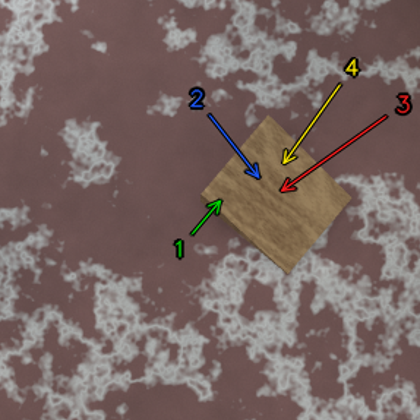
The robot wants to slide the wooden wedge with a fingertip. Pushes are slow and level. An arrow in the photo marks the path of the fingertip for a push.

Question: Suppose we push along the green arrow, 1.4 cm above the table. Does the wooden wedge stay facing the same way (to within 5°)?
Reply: No.
